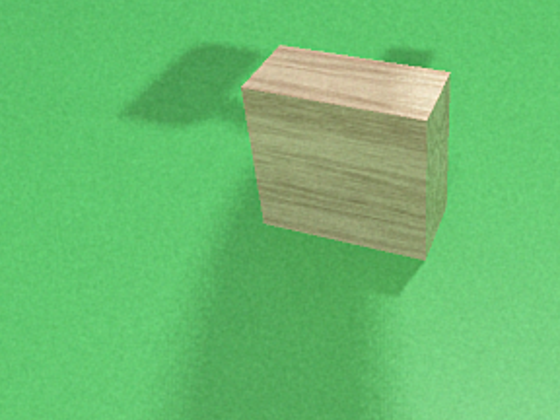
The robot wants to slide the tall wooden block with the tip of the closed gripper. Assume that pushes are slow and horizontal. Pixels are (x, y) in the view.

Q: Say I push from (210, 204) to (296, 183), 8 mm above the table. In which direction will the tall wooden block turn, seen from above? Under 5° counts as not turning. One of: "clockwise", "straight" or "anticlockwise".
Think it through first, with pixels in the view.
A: In the view, it goes mostly right.
The center of mass is at (352, 152). Projected to the push's height, it's at (355, 200).
The push's line passes above the center of mass.
Pushing right, above the center of mass, turns it clockwise.
Answer: clockwise
